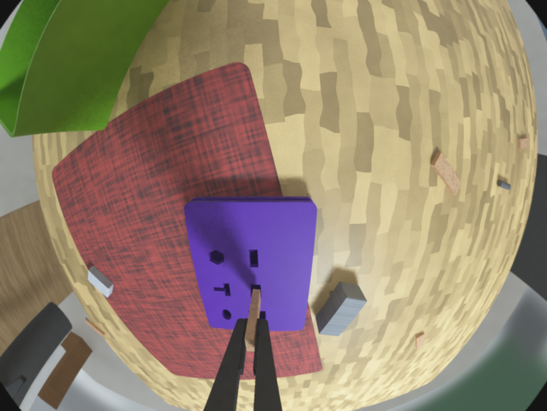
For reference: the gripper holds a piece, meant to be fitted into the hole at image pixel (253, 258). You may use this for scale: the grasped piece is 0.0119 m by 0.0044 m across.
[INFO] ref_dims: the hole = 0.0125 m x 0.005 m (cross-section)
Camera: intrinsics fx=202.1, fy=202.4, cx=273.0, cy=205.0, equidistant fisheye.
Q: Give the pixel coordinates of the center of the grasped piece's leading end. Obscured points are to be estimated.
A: (256, 296)
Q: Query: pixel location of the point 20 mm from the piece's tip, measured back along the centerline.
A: (253, 319)
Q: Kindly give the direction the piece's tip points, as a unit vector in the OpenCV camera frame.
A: [0.03, -0.29, 0.96]
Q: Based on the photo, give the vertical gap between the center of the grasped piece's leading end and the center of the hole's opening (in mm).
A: 7 mm
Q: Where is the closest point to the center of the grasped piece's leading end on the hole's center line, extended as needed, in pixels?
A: (252, 265)
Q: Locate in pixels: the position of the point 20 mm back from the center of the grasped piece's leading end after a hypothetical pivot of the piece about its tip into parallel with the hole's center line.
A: (254, 319)
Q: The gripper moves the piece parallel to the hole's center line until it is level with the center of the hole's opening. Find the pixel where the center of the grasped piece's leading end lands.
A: (257, 289)
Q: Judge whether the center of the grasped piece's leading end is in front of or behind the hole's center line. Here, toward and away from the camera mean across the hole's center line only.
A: behind
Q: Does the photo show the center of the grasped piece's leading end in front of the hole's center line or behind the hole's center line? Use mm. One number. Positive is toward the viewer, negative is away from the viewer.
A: -24
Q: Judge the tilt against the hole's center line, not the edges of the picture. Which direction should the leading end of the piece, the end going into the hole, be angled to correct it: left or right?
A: left
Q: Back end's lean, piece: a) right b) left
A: b
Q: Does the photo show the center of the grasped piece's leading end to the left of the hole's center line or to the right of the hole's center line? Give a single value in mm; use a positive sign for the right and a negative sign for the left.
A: +5
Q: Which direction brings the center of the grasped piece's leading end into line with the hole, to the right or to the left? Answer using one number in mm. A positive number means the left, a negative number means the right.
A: +5
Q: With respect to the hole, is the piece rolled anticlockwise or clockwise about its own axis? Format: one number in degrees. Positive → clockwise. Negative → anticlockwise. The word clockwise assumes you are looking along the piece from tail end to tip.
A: 0
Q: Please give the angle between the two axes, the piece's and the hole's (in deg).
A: 2°
